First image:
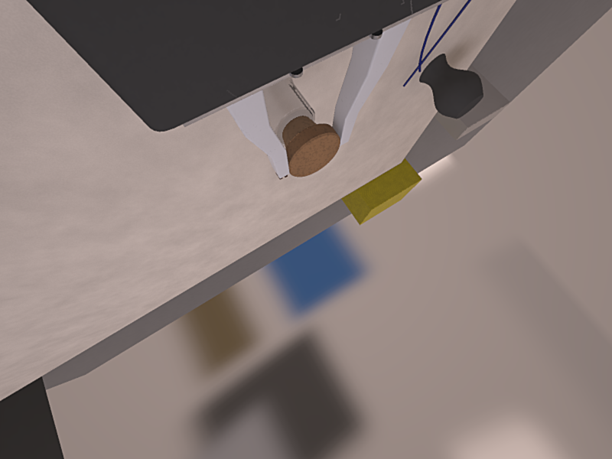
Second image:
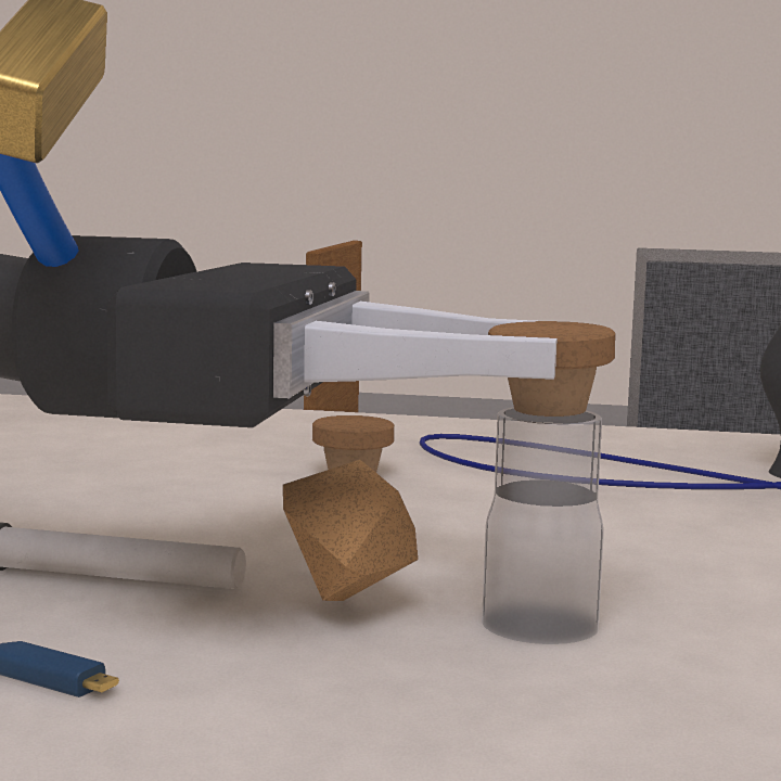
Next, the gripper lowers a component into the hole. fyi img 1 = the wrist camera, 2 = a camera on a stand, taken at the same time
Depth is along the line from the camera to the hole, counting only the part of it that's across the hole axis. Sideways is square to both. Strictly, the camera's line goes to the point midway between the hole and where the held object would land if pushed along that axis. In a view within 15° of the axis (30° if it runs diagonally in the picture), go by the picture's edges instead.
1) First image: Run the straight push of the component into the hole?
Yes. It's lined up and straight, so push it straight in.
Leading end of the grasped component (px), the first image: (296, 129)
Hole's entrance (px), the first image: (295, 127)
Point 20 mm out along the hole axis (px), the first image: (309, 148)
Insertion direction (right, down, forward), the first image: [-0.52, -0.82, 0.22]
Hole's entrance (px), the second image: (549, 414)
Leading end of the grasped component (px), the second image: (550, 409)
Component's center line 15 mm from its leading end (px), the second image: (550, 365)
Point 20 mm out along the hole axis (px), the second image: (552, 356)
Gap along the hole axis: 1.9 mm
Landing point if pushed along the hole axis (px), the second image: (549, 414)
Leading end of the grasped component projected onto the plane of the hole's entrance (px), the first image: (295, 127)
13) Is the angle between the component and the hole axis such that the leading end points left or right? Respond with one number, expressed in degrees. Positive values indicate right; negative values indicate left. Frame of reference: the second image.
1
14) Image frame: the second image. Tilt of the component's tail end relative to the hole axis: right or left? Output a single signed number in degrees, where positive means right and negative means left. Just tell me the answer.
-1
